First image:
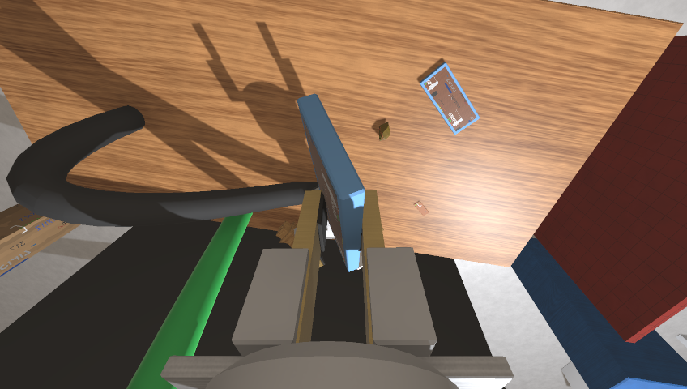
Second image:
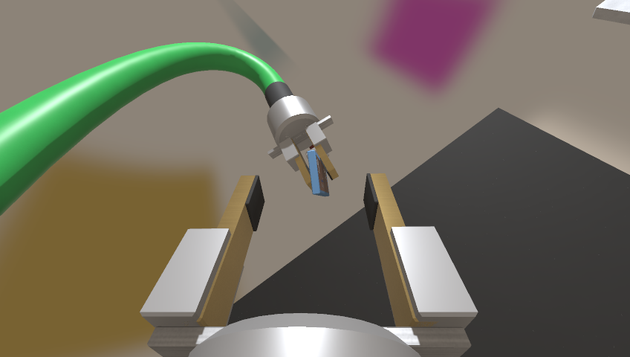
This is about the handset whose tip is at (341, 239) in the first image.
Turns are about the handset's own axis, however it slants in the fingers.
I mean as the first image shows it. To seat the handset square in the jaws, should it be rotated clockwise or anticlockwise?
clockwise
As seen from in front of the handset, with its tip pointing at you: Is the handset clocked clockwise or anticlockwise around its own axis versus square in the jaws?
clockwise
